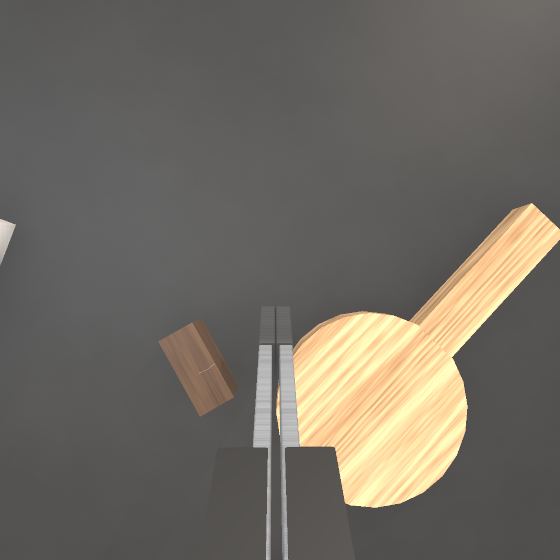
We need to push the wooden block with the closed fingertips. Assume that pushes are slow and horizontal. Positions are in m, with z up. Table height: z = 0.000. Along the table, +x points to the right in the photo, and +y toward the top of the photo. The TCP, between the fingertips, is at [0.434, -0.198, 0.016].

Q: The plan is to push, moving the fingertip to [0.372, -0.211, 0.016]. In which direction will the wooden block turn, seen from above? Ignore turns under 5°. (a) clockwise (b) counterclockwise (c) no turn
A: b

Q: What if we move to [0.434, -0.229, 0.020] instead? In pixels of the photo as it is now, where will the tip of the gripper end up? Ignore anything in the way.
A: [275, 381]

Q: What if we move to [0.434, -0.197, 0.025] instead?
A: [275, 324]

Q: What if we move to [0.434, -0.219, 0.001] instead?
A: [275, 356]
